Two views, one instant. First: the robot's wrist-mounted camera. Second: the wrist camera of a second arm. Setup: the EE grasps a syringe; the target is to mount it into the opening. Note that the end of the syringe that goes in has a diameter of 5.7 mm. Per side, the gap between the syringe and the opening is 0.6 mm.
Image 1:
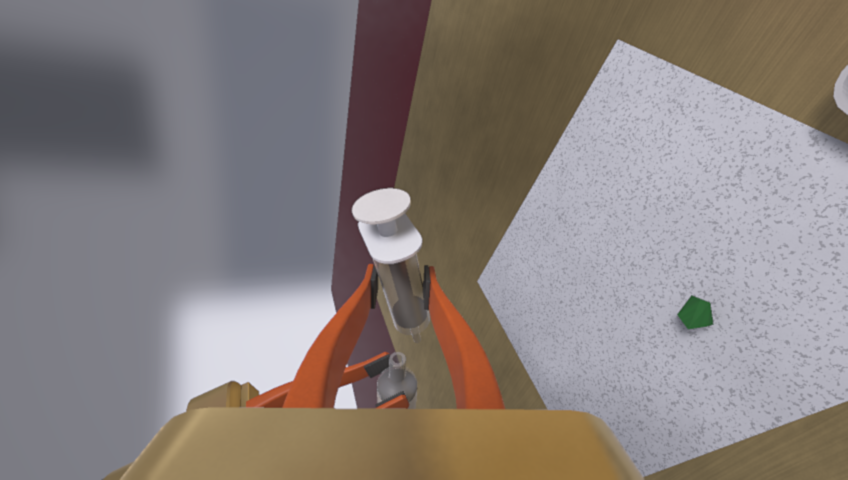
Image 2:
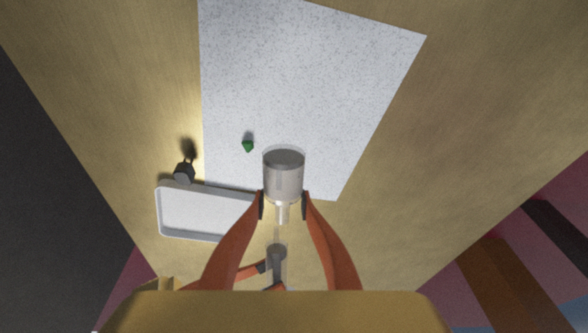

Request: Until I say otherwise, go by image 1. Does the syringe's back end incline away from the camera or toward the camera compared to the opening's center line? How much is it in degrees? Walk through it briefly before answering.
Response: Tip at [417, 340]
50 mm back along its center line: [402, 285]
If it were straight, that would be at [421, 280]
The difference has a component of 3.7 px toward the camera
At about 1.27 px/mm, that's 3.7 / 1.27 = 2.9 mm
Its back end leans asin(2.9 / 50) = 3° that way, so its tip points away from the camera
=> toward, 3°
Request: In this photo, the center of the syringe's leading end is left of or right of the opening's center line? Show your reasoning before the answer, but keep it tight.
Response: Tip at [417, 340], opening at [397, 358]
Gap along the axis ≈ 20.7 mm
Pushed straight in, it lands at [416, 360]
Its miss has a component of 18.4 px right
Scale that way ≈ 1.51 px/mm
Offset = 18.4 / 1.51 = 12.2 mm
=> right
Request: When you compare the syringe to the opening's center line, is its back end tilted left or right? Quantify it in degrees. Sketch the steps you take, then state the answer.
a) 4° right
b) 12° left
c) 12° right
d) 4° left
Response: Tip at [417, 340]
50 mm back along its center line: [402, 285]
If it were straight, that would be at [421, 280]
The difference has a component of 18.8 px left
At about 1.87 px/mm, that's 18.8 / 1.87 = 10.1 mm
Its back end leans asin(10.1 / 50) = 12° that way, so its tip points right
=> b
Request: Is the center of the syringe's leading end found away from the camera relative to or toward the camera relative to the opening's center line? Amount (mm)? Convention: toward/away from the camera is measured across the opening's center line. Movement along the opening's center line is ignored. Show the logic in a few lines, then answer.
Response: Image 1: tip at [417, 340], opening at [397, 358]
Image 2: tip at [276, 227], opening at [282, 220]
Let g be the gap along the axis, d the offset away from image 1's camera, and s the offset to the right in image 1
s ≈ 12.2 mm
In image 1 it looks 11.1 mm out along the axis: 0.58 g + 0.82 d - 0.04 s = 11.1
In image 2 it looks 6.6 mm out along the axis: 0.7 g - 0.27 d - 0.66 s = 6.6
Solving: g = 20.7 mm, d = -0.5 mm
=> toward, 0.5 mm
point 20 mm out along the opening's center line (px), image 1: [398, 339]
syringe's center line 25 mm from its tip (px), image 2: [276, 249]
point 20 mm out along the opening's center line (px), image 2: [281, 236]
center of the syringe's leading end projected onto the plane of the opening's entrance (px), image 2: [276, 210]
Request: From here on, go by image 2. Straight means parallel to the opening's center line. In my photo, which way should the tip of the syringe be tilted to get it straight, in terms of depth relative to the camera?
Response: Toward the camera
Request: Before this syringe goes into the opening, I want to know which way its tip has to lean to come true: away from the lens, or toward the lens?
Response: Toward the lens
